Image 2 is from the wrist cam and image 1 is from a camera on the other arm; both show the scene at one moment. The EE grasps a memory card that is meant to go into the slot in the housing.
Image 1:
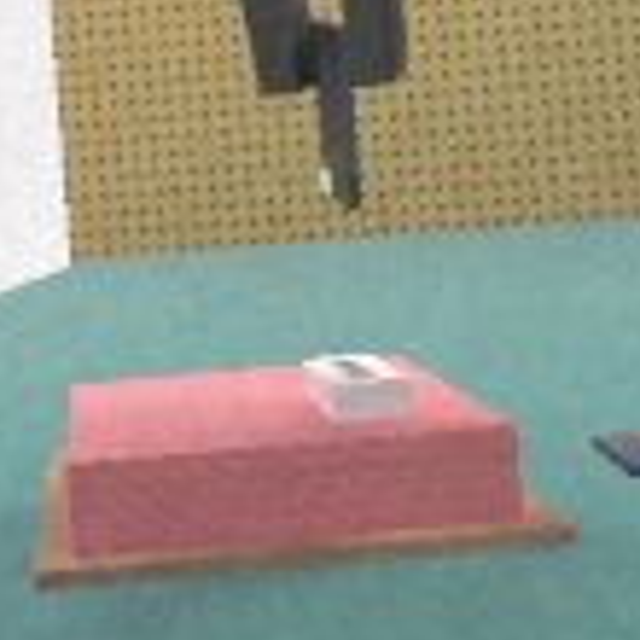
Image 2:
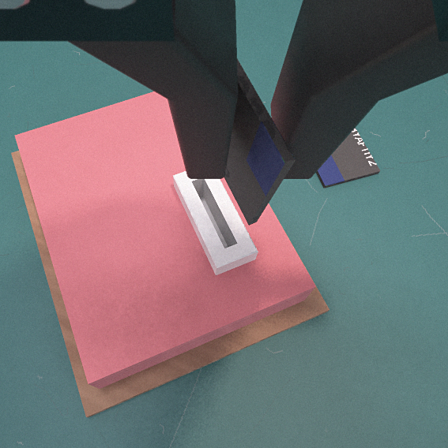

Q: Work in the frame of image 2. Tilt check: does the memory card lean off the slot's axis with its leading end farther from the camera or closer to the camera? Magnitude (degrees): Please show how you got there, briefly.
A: Leading end at (230, 180)
30 mm back along its center line: (254, 109)
If it were straight, that would be at (242, 88)
The difference has a component of 18.0 px closer to the camera
At about 4.37 px/mm, that's 18.0 / 4.37 = 4.1 mm
Its upper end leans asin(4.1 / 30) = 8° that way, so its leading end points farther from the camera
So: 8° farther
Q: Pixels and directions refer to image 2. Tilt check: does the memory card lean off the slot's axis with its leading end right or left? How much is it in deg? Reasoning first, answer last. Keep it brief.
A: Leading end at (230, 180)
30 mm back along its center line: (254, 109)
If it were straight, that would be at (242, 88)
The difference has a component of 13.6 px right
At about 5.77 px/mm, that's 13.6 / 5.77 = 2.4 mm
Its upper end leans asin(2.4 / 30) = 5° that way, so its leading end points left
So: 5° left
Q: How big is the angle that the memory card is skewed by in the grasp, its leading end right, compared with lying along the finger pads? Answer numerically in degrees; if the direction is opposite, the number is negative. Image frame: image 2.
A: -4
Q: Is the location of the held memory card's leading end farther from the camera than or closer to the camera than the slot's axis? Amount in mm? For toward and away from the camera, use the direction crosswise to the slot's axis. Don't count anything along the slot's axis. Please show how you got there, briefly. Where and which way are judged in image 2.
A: Image 2: leading end at (230, 180), slot at (213, 211)
Image 1: leading end at (340, 199), slot at (353, 368)
Let g be the gap along the axis, d the offset away from image 2's camera, and s the offset to the right in image 2
s ≈ 3.6 mm
In image 2 it looks 7.6 mm out along the axis: 0.48 g + 0.88 d - 0.03 s = 7.6
In image 1 it looks 29.9 mm out along the axis: 0.99 g + 0.12 d - 0.05 s = 29.9
Solving: g = 31.4 mm, d = -8.4 mm
So: 8.4 mm closer
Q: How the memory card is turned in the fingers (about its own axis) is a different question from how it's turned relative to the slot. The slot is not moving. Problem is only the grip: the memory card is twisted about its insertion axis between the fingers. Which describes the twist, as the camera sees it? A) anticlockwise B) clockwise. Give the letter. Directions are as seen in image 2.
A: A
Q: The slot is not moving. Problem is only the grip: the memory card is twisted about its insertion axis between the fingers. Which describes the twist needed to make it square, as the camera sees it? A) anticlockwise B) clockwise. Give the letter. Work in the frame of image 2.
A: B
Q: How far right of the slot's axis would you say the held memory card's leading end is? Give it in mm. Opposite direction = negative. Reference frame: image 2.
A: 3.6
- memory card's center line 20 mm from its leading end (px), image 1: (333, 89)
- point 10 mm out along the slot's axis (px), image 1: (348, 313)
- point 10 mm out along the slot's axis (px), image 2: (214, 195)
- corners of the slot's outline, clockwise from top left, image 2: (191, 181), (203, 176), (237, 243), (224, 248)
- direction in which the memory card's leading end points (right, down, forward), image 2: [-0.06, 0.29, 0.95]
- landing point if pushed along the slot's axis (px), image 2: (222, 235)
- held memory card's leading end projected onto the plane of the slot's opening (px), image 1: (357, 374)
